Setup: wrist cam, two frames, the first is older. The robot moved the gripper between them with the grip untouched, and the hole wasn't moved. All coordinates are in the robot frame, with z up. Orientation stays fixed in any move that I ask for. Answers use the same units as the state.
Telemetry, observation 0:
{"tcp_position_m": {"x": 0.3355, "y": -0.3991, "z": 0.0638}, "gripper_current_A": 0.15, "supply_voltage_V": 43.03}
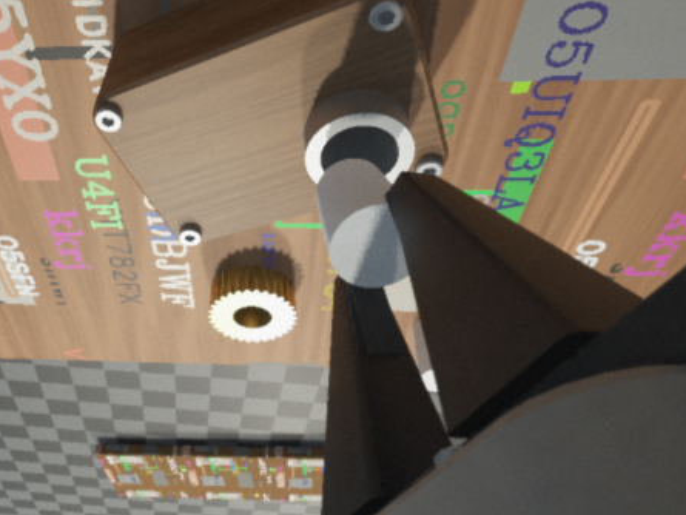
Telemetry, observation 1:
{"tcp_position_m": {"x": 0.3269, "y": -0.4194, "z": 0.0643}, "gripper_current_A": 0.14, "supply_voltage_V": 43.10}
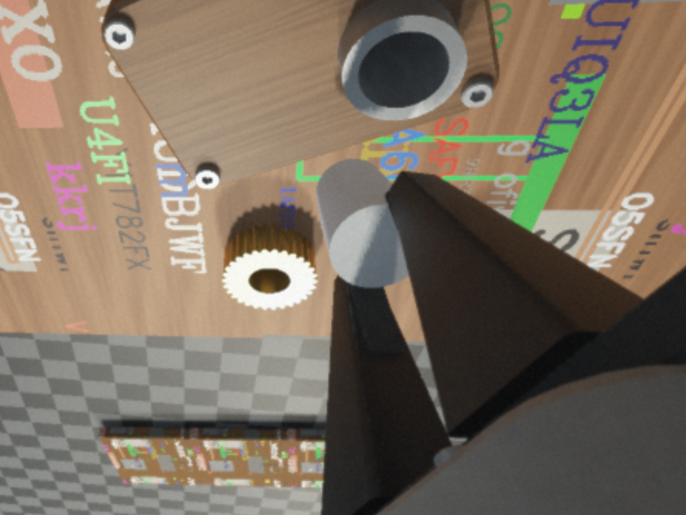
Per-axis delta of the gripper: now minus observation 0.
{"x": -0.0086, "y": -0.0203, "z": 0.0005}
